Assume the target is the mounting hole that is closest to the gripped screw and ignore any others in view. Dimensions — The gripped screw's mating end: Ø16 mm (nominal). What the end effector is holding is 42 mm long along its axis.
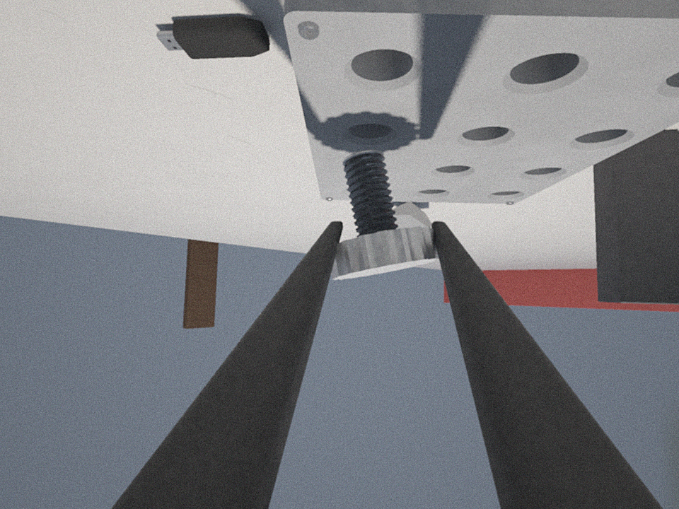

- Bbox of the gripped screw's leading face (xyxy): [343, 149, 382, 165]
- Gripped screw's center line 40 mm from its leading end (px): (383, 263)
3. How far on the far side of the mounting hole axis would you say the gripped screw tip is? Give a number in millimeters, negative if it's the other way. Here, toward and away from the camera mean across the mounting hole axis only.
-4.8
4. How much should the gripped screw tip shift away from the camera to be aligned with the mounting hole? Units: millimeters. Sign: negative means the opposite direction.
+4.8
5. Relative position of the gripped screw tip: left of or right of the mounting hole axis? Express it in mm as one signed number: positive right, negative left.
-2.5
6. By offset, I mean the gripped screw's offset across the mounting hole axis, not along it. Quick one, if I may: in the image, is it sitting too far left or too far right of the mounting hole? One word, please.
left
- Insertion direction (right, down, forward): [0.02, -1.00, 0.09]
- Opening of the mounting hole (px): (369, 135)
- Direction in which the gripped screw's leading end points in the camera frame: [-0.18, -0.98, 0.12]
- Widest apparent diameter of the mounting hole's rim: 44 px
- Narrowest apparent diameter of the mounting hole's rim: 17 px
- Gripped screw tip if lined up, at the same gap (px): (369, 161)
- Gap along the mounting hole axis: 10.5 mm
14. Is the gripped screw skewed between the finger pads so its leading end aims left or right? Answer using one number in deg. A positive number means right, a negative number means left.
-12
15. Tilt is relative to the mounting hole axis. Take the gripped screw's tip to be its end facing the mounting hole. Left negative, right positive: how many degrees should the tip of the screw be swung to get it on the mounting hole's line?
12°
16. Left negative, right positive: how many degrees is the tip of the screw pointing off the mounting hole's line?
-12°
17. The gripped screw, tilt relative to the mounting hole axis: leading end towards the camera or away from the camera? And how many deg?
Away, 1°
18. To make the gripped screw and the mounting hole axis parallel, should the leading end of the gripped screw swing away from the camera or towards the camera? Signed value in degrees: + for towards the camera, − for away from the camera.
+1
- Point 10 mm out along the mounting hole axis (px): (369, 160)
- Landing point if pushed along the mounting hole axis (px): (363, 130)
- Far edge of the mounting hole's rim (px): (369, 143)
